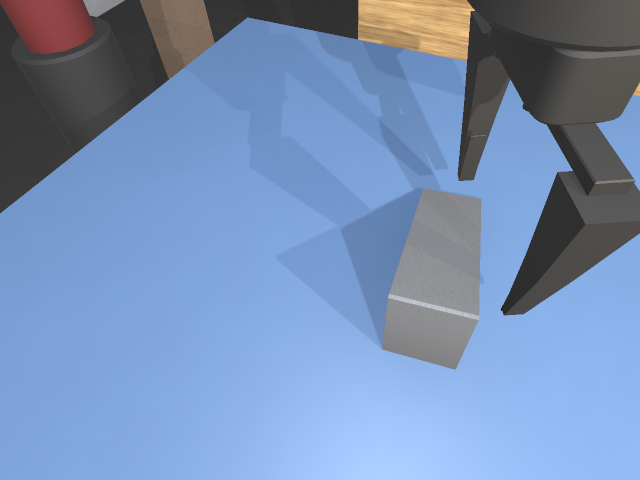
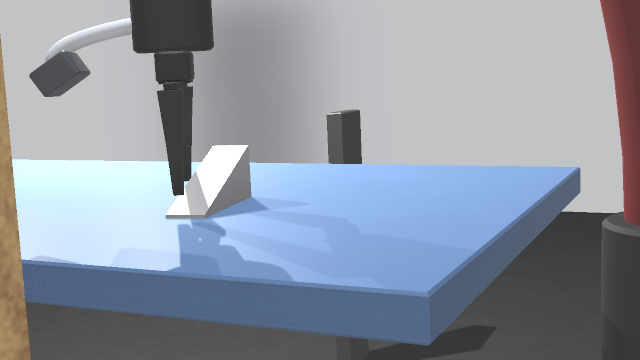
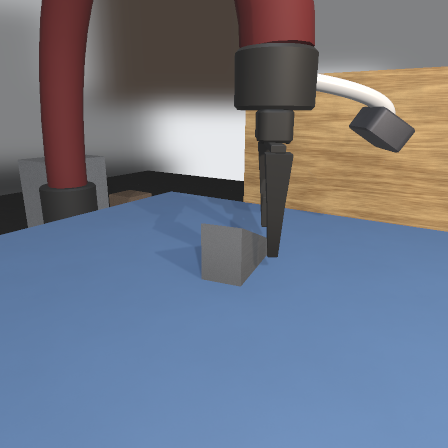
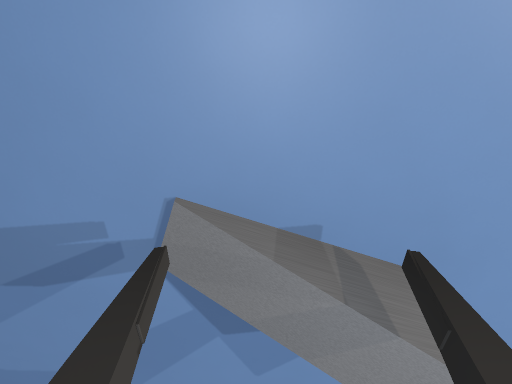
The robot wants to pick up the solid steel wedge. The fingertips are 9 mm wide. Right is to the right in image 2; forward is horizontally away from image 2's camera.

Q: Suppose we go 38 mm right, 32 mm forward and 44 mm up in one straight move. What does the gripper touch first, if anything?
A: The solid steel wedge
